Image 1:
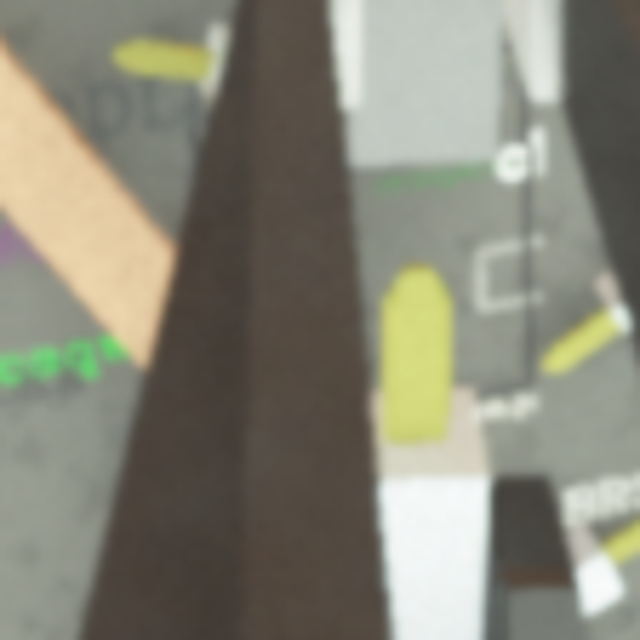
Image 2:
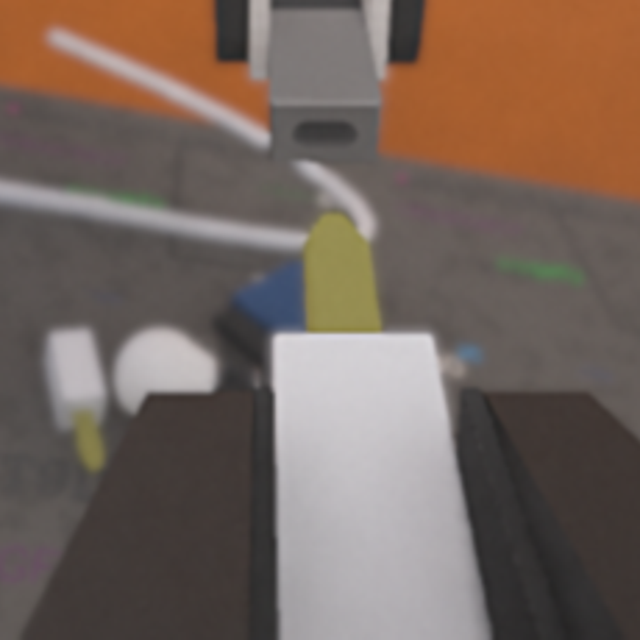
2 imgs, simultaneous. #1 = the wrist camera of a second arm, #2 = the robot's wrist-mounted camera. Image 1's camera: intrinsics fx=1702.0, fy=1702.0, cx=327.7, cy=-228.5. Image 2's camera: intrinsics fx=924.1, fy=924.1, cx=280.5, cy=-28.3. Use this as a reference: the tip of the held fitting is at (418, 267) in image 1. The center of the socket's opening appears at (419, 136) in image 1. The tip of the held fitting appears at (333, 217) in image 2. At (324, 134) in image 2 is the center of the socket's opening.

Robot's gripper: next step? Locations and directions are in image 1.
It's lined up and straight, so guide it straight in.
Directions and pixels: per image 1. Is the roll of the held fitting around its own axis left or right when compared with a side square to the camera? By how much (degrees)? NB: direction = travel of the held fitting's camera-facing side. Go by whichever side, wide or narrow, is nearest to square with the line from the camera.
Hard to tell from this view: somewhere between 2 degrees right and 33 degrees right. A closer look or another angle would help.
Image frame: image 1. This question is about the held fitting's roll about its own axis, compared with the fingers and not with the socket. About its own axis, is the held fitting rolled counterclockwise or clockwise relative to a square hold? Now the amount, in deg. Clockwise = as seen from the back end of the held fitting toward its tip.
0 degrees
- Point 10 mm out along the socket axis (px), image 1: (417, 244)
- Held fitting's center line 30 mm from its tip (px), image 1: (414, 553)
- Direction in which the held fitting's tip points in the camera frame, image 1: [-0.01, -0.92, -0.39]
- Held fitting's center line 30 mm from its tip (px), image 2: (368, 588)
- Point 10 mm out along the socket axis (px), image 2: (331, 204)
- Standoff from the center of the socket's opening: 12.0 mm
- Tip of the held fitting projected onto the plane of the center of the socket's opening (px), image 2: (325, 131)
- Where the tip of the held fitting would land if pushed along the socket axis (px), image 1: (419, 138)
